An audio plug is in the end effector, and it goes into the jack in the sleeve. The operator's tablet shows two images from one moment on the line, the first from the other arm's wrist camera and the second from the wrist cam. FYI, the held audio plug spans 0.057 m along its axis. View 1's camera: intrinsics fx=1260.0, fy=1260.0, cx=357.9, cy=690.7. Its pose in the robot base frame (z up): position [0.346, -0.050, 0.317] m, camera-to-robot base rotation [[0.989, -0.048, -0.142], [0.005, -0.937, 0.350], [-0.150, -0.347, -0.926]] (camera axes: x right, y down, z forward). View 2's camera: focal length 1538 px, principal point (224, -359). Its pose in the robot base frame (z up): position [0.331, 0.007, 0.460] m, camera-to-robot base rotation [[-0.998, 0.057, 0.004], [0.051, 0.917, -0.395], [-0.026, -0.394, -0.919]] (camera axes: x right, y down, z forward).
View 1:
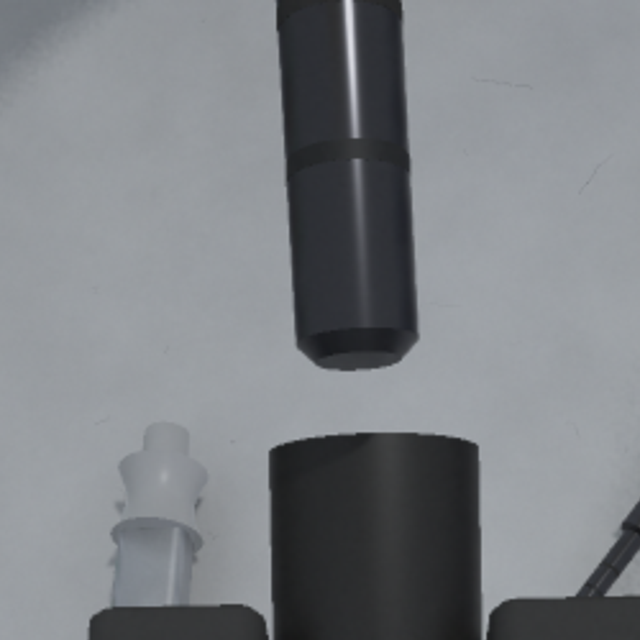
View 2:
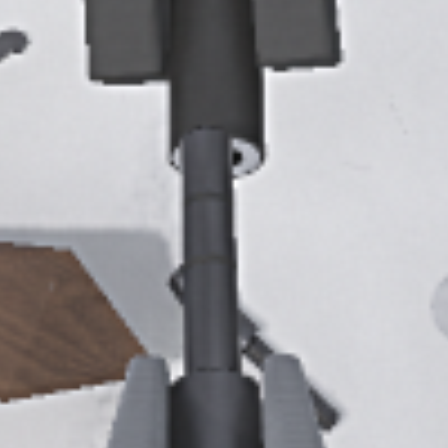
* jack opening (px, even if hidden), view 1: (373, 452)
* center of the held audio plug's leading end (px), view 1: (358, 361)
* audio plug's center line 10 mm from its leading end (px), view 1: (347, 162)
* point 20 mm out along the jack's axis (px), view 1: (366, 118)
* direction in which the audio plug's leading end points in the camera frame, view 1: [0.06, 1.00, 0.05]
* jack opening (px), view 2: (216, 157)
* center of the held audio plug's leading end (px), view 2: (205, 134)
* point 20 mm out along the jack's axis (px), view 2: (217, 315)
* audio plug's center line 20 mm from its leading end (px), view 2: (210, 297)
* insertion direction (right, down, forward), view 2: [-0.01, -0.71, 0.70]
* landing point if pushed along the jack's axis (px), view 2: (205, 114)
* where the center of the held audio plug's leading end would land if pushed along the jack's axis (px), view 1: (359, 413)
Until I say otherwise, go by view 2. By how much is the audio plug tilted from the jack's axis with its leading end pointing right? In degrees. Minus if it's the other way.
-2
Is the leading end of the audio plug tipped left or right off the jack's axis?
left
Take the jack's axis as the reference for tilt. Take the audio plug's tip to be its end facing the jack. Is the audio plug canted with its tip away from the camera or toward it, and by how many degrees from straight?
Tip away from the camera, 2°
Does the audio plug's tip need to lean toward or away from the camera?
It needs to lean toward the camera.
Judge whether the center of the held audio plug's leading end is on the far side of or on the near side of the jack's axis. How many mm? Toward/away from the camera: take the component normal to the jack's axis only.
near side, 11.6 mm
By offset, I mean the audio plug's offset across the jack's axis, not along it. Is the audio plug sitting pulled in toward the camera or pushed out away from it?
Pulled in toward the camera, 11.6 mm.
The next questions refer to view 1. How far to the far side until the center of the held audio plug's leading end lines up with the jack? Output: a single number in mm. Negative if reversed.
+11.6
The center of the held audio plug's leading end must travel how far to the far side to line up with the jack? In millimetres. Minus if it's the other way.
+11.6
